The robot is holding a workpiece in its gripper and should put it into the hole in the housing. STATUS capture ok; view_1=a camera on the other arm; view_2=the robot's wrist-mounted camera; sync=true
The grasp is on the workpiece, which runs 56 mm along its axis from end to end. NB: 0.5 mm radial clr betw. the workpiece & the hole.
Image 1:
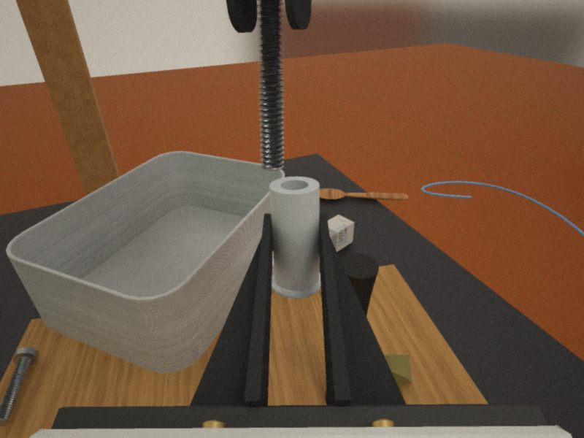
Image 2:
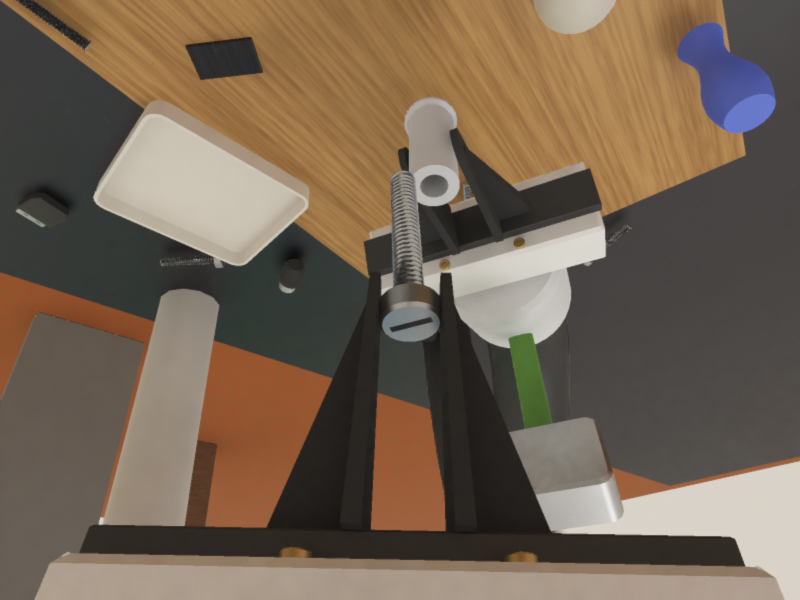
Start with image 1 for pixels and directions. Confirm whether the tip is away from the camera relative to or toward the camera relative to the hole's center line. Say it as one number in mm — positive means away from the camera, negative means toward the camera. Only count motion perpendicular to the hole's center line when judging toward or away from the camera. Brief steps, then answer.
Image 1: tip at [272, 167], hole at [294, 184]
Image 2: tip at [402, 180], hole at [434, 186]
Let g be the gap along the axis, d the offset away from image 1's camera, and s the offset to the right in image 1
s ≈ -7.0 mm
In image 1 it looks 6.1 mm out along the axis: 0.94 g + 0.35 d + 0.01 s = 6.1
In image 2 it looks -2.4 mm out along the axis: 0.61 g - 0.75 d - 0.27 s = -2.4
Solving: g = 3.4 mm, d = 8.5 mm
Final answer: 8.5

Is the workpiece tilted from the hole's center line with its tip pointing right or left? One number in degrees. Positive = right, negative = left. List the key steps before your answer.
Tip at [272, 167]
30 mm back along its center line: [271, 72]
If it were straight, that would be at [267, 72]
The difference has a component of 3.9 px right
At about 3.31 px/mm, that's 3.9 / 3.31 = 1.2 mm
Its back end leans asin(1.2 / 30) = 2° that way, so its tip points left
Final answer: -2

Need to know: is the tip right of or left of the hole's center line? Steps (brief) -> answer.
Tip at [272, 167], hole at [294, 184]
Gap along the axis ≈ 3.4 mm
Pushed straight in, it lands at [272, 176]
Its miss has a component of 21.1 px left
Scale that way ≈ 3.02 px/mm
Offset = 21.1 / 3.02 = 7.0 mm
Final answer: Left
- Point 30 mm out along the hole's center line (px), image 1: [291, 86]
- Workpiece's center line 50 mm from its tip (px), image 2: [409, 305]
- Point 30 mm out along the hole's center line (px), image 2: [438, 252]
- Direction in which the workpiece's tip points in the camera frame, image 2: [-0.03, -0.76, 0.65]
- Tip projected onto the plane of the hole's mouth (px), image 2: [402, 173]
